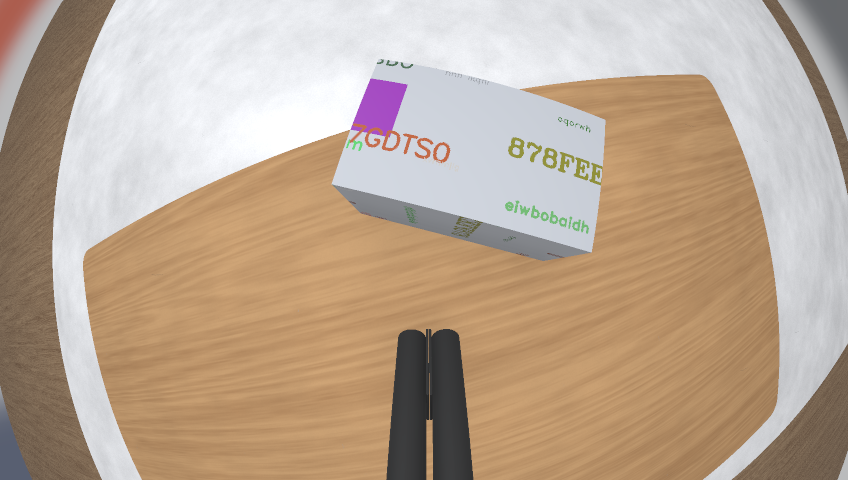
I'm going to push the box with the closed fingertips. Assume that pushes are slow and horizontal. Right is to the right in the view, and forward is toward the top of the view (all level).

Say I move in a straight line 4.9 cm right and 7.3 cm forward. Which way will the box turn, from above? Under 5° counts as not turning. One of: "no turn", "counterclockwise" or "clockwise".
counterclockwise

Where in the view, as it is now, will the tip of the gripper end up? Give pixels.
[523, 197]

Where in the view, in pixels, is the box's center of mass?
[473, 167]
